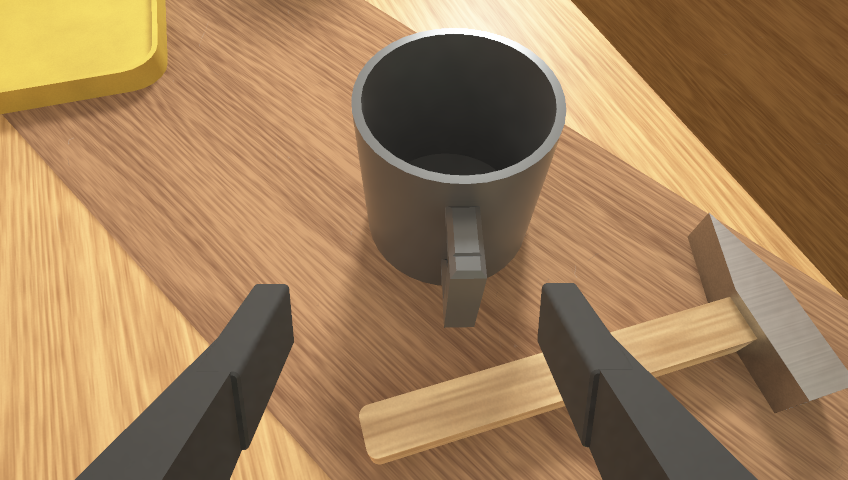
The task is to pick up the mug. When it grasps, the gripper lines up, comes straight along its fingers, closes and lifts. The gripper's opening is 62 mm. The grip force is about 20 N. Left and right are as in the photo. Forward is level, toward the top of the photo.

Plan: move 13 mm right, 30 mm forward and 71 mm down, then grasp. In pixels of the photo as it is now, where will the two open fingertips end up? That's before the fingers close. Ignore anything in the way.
[372, 313] and [526, 312]

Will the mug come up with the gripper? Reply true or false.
true
